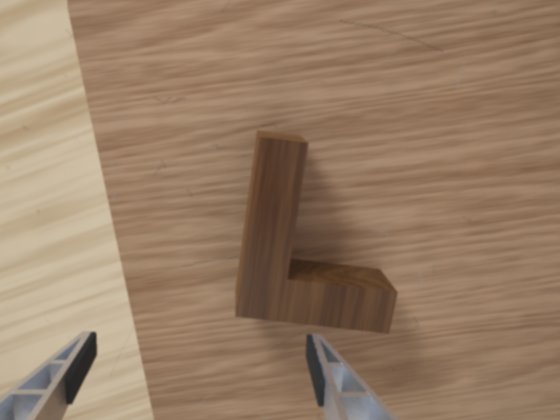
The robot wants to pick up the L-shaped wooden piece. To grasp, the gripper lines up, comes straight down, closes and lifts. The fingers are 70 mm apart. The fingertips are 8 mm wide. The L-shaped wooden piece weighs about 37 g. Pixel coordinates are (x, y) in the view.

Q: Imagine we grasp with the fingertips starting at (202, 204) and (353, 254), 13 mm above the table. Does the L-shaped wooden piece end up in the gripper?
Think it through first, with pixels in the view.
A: Way in: clear.
The fingers overlap it by 13 mm from their tips.
Width at the pads: 20 mm
Once gripped, the pads press on it about 10° from head-on.
Weight: about 37 g
Center of mass: (293, 251), 16 mm horizontally from the middle of where it's gripped
The pads can hold that.
Answer: Yes.
